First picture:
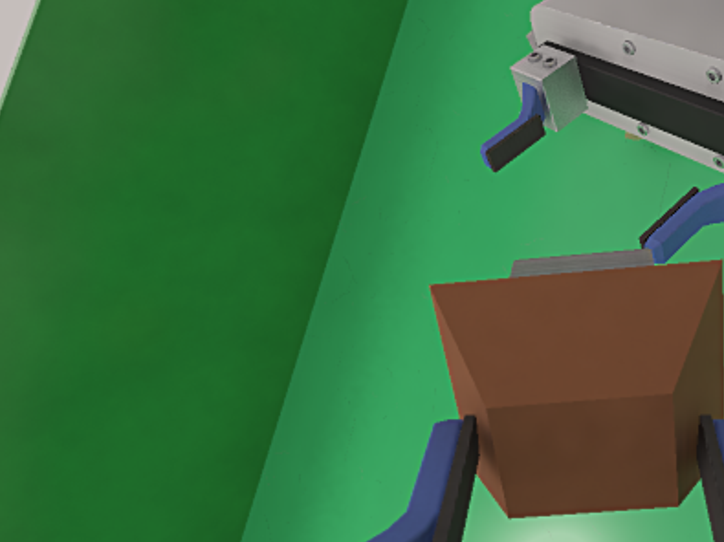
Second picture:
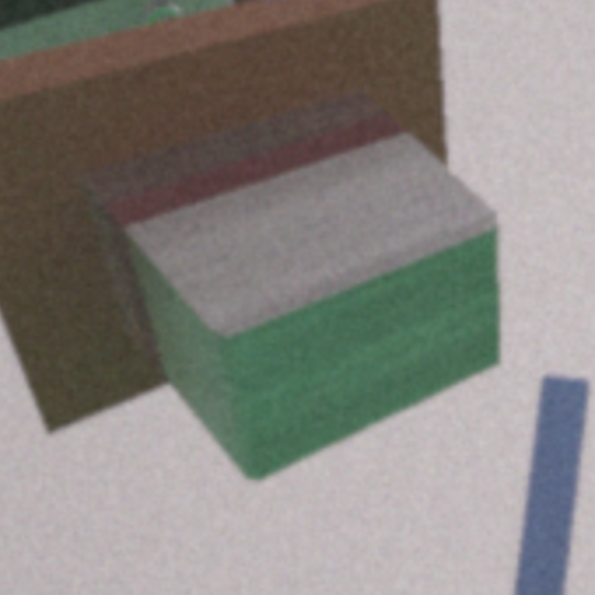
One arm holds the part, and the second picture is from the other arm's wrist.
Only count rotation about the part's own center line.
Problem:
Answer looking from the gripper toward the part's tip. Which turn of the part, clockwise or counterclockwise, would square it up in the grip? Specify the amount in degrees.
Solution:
clockwise, 6°
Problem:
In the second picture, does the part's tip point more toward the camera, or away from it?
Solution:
toward
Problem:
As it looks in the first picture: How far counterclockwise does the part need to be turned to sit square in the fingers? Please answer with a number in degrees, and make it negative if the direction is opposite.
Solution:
-6
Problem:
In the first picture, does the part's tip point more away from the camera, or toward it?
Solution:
away
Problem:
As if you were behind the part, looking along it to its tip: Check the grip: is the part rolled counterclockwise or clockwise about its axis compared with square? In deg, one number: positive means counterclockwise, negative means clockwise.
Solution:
6
